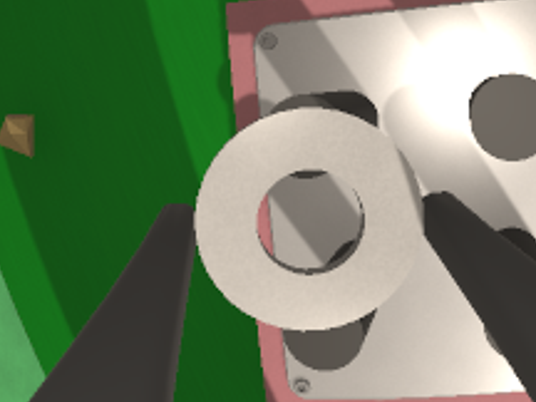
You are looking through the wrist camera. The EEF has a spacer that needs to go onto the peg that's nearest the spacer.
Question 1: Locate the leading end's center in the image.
[308, 218]
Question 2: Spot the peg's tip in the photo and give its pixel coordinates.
[303, 136]
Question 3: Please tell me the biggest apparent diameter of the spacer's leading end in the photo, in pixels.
222 px
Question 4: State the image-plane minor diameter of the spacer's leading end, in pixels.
214 px
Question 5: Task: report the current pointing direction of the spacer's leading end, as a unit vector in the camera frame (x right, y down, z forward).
[-0.08, 0.01, 1.00]
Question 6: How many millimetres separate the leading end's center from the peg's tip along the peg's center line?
Hard to tell when looking along the axis: roughly 18 to 35 mm. A look from the side would help.
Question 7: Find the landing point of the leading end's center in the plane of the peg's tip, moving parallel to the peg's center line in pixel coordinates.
[331, 199]
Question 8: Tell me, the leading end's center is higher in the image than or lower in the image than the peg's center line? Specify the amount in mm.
lower, 14.0 mm
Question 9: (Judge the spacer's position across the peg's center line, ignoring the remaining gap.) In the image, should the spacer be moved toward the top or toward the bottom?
Top
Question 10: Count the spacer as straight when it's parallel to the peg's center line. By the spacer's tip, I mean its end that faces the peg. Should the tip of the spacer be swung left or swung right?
It should be swung right.
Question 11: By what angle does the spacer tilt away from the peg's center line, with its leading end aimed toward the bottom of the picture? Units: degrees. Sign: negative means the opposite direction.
-1
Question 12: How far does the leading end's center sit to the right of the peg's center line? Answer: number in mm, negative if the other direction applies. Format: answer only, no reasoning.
6.3
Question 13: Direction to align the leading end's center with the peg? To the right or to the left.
left
